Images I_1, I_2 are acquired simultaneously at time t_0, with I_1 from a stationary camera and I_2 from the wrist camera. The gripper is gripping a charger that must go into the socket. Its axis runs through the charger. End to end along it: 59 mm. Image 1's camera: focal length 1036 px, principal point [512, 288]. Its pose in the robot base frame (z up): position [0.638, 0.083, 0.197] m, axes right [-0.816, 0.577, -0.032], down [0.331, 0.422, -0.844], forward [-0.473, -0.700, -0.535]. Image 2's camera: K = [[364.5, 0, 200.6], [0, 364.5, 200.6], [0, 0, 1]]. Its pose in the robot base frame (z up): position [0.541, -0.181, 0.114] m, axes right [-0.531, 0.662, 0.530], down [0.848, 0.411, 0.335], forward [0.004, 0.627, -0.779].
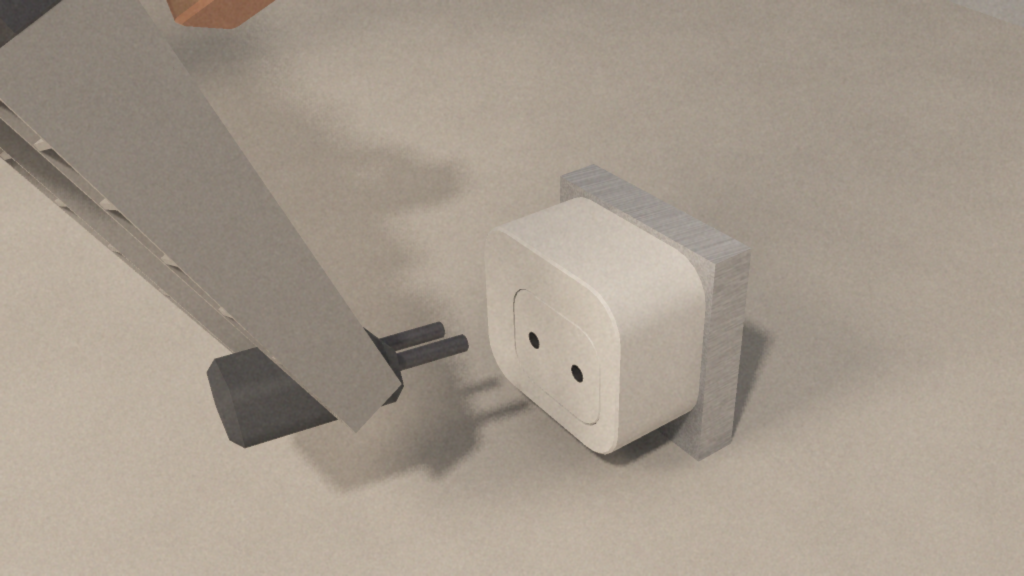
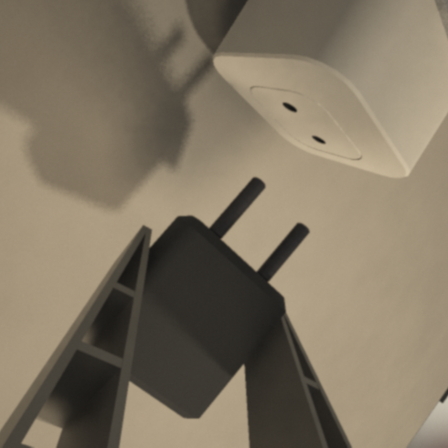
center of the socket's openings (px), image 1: [555, 356]
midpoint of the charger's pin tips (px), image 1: [454, 335]
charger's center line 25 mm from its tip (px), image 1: [358, 363]
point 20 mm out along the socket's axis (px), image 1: [493, 384]
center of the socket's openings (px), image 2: [305, 124]
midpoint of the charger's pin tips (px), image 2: [283, 204]
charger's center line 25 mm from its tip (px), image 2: [223, 274]
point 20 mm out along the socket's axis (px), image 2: [271, 177]
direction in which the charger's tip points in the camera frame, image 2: [0.66, -0.75, 0.10]
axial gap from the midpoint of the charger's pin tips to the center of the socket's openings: 26.9 mm
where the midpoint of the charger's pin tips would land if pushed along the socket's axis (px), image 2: [335, 121]
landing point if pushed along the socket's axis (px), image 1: [540, 299]
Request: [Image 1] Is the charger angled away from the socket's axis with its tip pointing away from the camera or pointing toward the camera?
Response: toward
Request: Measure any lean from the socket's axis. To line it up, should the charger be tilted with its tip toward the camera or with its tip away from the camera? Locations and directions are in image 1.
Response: Tilt it 9° with its tip away from the camera.
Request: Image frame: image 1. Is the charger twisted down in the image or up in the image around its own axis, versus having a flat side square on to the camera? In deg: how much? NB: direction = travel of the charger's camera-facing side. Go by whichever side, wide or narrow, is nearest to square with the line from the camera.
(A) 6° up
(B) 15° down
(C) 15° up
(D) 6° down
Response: B
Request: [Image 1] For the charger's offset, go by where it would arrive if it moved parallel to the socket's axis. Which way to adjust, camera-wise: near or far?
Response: Far.
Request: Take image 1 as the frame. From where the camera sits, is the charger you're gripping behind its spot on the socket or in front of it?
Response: In front
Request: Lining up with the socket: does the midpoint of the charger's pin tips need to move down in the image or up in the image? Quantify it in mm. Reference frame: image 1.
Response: 15.5 mm down
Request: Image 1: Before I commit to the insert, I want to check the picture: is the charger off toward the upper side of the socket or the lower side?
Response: It's off toward the upper side in the picture.
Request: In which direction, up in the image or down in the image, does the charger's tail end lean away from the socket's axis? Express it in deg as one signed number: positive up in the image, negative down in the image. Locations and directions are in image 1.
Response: 7
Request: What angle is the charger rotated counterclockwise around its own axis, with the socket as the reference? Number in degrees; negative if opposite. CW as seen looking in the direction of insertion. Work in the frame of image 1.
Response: 22
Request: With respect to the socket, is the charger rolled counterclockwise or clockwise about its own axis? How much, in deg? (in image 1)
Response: 22° counterclockwise
